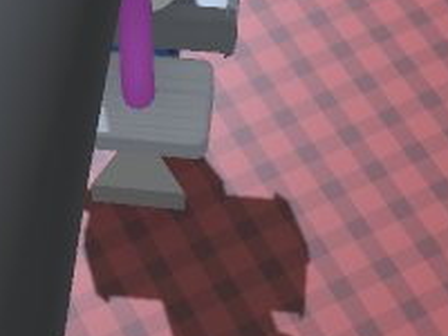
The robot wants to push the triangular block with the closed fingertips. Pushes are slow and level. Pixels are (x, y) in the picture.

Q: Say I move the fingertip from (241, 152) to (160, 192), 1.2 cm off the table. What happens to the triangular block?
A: It slides, and turns clockwise by about 35° (seen from above).
